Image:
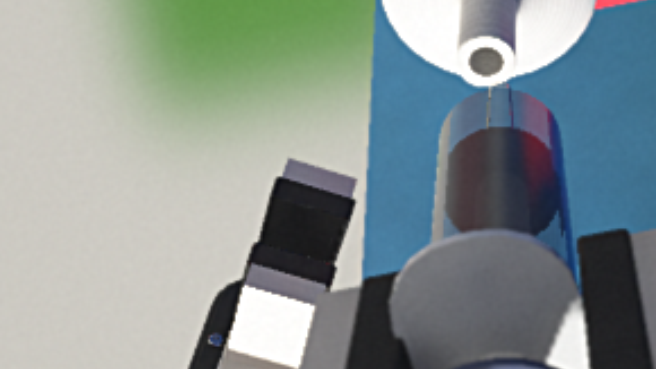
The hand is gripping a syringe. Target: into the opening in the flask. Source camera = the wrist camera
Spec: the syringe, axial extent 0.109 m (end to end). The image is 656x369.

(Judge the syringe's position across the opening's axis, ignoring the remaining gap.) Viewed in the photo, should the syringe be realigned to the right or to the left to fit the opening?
Left
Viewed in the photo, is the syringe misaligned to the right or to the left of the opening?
Right
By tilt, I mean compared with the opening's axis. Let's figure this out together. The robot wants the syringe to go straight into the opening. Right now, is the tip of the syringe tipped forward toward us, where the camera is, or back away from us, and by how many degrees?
Back away from us, 9 degrees.
